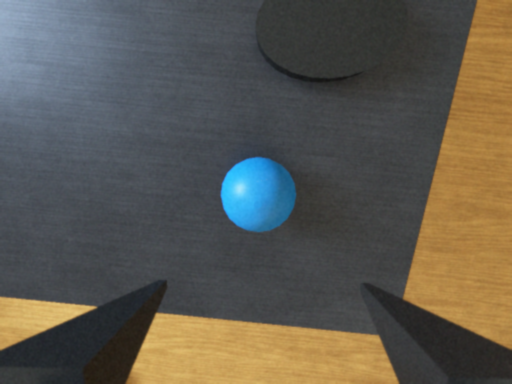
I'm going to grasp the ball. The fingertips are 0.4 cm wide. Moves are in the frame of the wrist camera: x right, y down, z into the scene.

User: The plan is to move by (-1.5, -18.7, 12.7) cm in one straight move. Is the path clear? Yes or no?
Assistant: No
